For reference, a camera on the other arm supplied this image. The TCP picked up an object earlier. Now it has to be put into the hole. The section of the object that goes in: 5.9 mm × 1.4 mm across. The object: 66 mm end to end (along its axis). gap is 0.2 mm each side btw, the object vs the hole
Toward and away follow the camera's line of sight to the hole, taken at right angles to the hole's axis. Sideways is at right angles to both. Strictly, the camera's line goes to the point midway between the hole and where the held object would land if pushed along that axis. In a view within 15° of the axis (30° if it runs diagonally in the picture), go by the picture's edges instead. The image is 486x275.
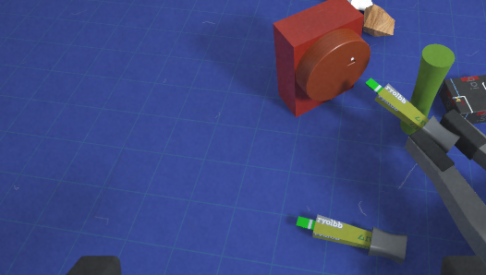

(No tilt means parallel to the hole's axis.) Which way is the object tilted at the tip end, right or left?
Left
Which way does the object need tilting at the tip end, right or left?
Right
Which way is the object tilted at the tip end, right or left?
Left
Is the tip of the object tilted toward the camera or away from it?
toward
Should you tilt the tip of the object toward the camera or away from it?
away
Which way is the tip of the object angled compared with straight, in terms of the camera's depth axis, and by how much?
Toward the camera, 17°
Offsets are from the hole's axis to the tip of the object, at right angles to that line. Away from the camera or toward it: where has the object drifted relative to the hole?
Away from it
